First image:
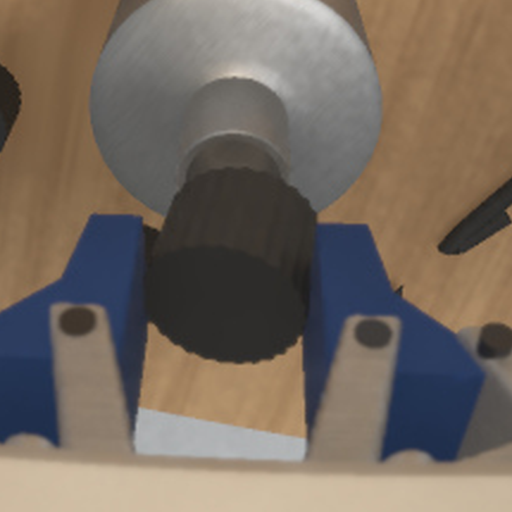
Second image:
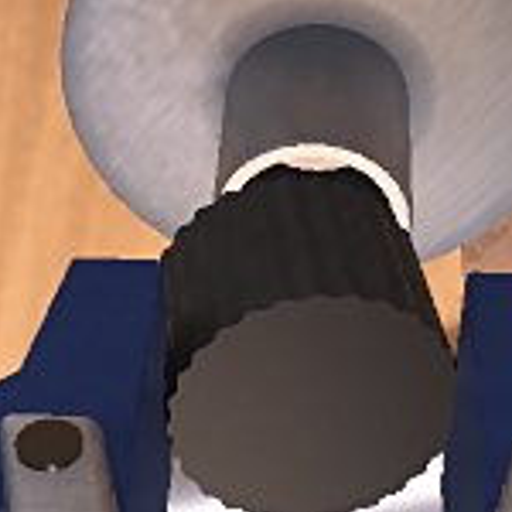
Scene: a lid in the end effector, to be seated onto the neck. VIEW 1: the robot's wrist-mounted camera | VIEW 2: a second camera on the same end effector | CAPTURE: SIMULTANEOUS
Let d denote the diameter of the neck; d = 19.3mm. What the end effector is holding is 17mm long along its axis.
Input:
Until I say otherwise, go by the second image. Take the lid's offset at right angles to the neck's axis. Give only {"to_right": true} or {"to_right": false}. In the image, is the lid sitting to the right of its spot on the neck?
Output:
{"to_right": false}
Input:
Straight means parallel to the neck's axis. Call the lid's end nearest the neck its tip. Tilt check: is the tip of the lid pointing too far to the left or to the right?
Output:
left
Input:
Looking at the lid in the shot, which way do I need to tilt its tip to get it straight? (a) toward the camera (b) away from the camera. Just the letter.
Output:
a
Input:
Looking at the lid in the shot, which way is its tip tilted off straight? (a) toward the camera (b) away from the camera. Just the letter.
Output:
b
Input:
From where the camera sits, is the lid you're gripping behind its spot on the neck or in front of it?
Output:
In front
